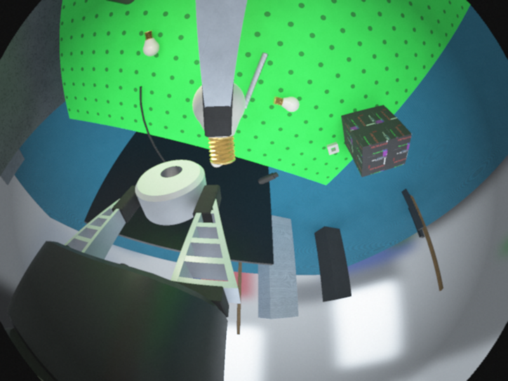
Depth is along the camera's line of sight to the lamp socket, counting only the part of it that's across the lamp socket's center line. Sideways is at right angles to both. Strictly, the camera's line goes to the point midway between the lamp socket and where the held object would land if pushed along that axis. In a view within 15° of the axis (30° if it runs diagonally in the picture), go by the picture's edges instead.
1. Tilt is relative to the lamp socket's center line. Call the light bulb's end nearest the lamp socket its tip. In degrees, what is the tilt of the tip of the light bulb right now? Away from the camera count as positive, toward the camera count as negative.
-8.4°
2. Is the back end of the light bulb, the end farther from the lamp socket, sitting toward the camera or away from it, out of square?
Away from it
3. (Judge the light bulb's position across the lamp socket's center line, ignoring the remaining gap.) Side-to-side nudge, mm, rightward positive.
-31.5 mm
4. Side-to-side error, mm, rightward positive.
31.5 mm
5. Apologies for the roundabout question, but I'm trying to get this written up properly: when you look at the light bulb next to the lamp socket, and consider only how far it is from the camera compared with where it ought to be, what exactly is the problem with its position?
It's too close to the camera
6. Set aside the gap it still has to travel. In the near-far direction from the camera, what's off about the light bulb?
It's too near the camera.
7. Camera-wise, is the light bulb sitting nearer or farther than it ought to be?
nearer
